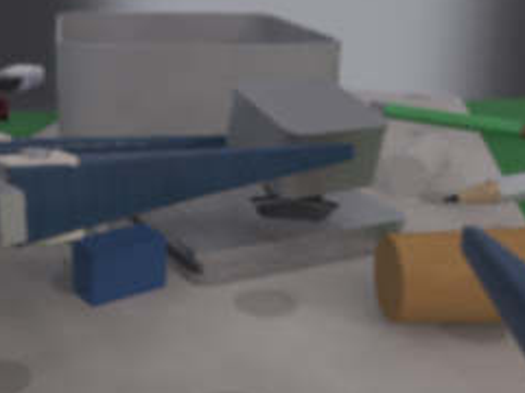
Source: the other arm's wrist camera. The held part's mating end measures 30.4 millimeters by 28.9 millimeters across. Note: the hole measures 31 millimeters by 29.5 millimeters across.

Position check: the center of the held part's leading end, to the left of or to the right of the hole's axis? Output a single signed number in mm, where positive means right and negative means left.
0
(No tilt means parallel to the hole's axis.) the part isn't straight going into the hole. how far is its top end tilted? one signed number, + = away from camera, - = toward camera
-11°
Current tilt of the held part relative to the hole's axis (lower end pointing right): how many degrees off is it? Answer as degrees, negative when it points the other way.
-7
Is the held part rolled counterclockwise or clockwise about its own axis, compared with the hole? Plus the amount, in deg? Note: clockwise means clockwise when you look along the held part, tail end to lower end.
0°
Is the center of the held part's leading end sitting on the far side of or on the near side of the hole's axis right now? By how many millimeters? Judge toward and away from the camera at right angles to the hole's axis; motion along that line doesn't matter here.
Can't tell exactly from this view: probably between 0 mm and 10 mm to the far side. I'd look again from closer, or from another side.
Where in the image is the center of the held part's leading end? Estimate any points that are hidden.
(293, 181)
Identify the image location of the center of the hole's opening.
(293, 206)
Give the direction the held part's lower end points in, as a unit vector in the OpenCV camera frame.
[-0.11, 0.89, 0.44]
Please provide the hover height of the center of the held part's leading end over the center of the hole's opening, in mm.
9 mm
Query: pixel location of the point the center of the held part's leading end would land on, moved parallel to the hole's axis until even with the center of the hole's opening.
(292, 203)
